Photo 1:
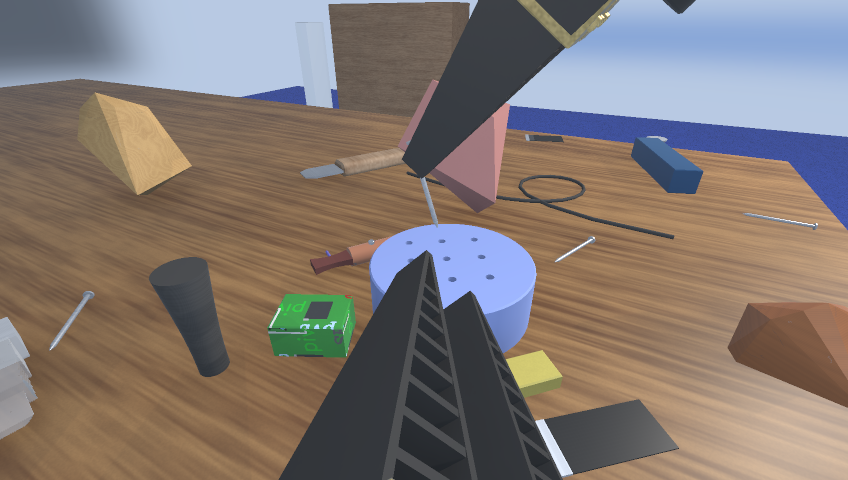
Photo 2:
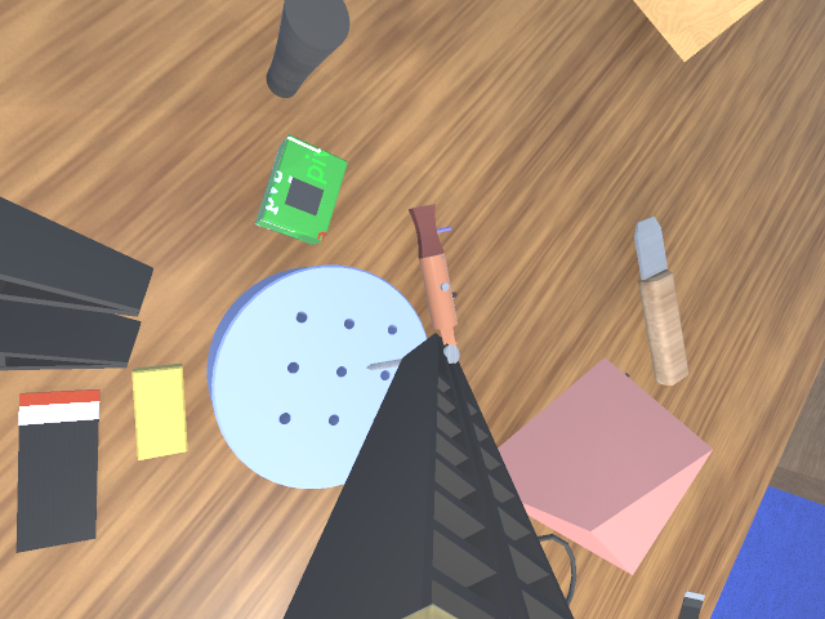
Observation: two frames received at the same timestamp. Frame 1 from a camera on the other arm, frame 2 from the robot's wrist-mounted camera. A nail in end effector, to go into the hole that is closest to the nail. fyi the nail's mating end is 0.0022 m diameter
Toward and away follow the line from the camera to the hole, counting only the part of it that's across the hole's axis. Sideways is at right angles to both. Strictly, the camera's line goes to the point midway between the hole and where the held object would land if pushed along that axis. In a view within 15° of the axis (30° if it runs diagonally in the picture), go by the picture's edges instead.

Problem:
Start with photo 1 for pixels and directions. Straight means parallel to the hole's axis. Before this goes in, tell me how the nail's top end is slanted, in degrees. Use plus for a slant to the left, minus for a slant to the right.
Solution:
+16°

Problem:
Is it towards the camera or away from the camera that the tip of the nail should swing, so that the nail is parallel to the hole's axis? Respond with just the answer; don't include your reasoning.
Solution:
Away

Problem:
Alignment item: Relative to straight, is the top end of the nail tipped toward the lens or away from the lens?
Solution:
The top end is tipped 5° away from the lens.

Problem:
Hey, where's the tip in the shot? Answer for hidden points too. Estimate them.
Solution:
x=437, y=227

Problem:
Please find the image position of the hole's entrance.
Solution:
x=446, y=258

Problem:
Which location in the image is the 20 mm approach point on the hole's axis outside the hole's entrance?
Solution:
x=447, y=223

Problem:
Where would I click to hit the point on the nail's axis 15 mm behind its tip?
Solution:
x=428, y=199

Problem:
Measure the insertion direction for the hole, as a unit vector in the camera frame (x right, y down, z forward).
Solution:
[0.00, 0.87, 0.50]

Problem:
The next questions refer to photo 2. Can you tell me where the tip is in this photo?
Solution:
x=366, y=368

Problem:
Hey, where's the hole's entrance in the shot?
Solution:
x=341, y=371

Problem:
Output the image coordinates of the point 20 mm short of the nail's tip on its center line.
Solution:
x=401, y=362

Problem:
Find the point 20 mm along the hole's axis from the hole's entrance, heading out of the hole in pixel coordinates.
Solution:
x=361, y=383

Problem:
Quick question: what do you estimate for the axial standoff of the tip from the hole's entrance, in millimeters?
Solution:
16.5

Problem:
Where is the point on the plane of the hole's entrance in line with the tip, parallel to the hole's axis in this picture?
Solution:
x=349, y=360

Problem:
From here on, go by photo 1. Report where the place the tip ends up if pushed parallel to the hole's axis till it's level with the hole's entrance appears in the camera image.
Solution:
x=436, y=256

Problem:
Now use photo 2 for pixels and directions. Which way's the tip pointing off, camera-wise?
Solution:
Toward the camera.
